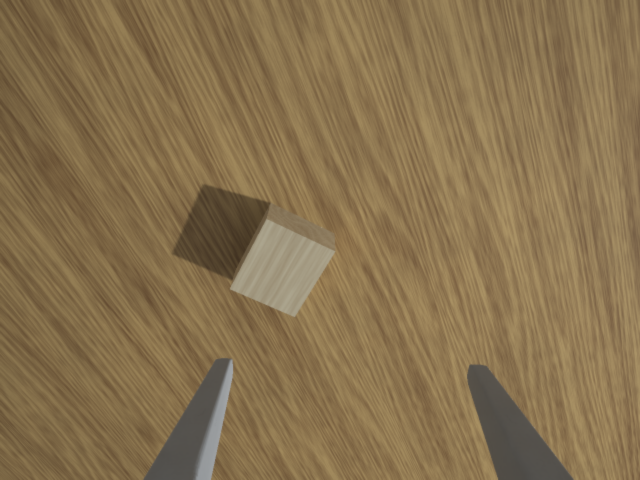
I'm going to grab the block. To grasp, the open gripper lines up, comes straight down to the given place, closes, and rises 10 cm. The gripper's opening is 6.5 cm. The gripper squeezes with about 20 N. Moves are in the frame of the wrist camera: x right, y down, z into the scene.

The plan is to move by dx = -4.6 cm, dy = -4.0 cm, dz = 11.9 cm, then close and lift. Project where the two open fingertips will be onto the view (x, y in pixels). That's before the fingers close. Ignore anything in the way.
[186, 230] and [310, 233]

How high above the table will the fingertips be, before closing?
0.0 cm

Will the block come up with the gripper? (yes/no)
no

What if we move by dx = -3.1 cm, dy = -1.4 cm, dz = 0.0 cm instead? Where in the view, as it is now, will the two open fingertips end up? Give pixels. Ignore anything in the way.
[119, 315] and [354, 321]

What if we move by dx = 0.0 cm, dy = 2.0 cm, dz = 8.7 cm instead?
[268, 360] and [409, 363]

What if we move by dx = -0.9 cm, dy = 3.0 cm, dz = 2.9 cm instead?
[222, 431] and [414, 436]

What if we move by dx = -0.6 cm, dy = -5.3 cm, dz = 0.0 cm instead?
[211, 173] and [446, 179]
